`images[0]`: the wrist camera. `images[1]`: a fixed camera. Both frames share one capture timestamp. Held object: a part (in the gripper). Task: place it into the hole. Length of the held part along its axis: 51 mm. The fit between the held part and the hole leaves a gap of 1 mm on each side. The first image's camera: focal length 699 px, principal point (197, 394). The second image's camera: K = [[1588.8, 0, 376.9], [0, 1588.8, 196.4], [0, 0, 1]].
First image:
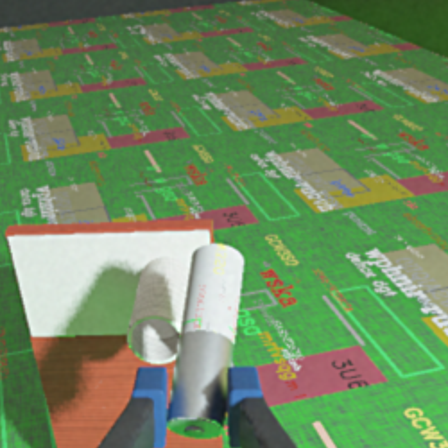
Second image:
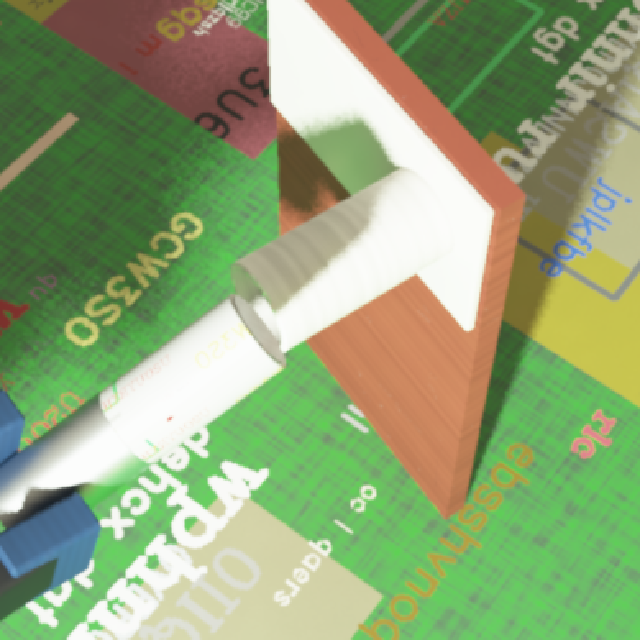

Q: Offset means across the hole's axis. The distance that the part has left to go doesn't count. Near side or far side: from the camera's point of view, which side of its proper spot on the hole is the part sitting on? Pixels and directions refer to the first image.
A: Near side
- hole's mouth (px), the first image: (156, 340)
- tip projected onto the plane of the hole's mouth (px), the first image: (218, 238)
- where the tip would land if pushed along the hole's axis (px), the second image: (324, 291)
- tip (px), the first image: (217, 259)
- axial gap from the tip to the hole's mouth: 12.3 mm
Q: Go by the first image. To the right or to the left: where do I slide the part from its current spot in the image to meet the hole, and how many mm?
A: To the left, 15.0 mm
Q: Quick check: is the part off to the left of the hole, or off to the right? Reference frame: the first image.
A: It's off to the right.
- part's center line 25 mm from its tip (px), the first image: (206, 339)
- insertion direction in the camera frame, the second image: [0.81, -0.46, 0.36]
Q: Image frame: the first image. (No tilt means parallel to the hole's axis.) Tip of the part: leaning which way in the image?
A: Right
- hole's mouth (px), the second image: (257, 308)
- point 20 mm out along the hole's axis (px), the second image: (163, 362)
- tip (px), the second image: (259, 328)
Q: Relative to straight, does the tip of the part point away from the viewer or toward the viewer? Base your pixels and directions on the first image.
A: toward
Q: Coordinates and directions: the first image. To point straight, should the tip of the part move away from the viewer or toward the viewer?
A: away
